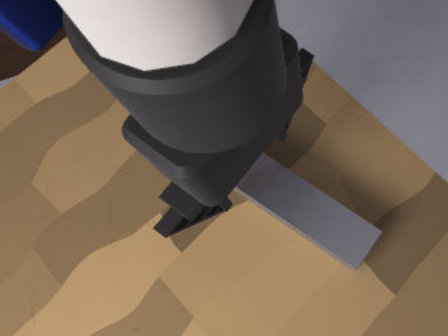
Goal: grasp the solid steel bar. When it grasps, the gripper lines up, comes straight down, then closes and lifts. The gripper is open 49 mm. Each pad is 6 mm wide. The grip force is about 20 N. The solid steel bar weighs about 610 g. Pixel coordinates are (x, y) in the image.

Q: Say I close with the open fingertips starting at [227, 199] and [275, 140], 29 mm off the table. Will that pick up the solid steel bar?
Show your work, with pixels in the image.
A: Way in: clear.
Between the pads: nothing. They close 9 mm short of it.
Answer: No.
